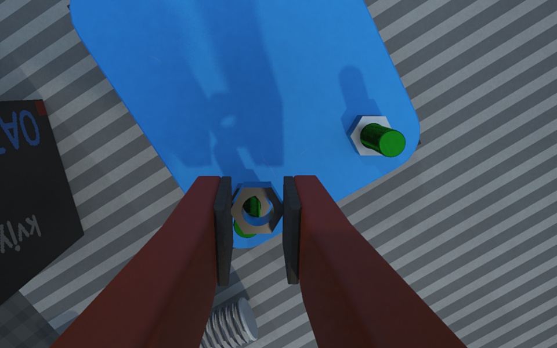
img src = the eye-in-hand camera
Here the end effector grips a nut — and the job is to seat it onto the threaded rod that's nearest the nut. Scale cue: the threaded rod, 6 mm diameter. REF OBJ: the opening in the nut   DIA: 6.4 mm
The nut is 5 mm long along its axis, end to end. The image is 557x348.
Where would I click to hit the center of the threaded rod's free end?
(247, 225)
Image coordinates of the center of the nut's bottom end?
(257, 203)
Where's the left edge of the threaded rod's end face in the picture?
(233, 225)
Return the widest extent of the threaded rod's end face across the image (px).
27 px
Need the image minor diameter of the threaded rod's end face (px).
25 px
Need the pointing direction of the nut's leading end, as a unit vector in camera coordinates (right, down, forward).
[-0.06, -0.23, 0.97]
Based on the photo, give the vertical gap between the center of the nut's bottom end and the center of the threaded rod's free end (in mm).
0.2 mm
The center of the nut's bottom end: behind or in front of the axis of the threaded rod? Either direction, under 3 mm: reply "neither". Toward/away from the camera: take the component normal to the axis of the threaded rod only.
in front
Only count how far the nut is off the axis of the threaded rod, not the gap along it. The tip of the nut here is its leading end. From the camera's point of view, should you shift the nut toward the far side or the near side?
The far side
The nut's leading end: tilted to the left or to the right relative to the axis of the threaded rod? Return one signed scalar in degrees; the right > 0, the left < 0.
0
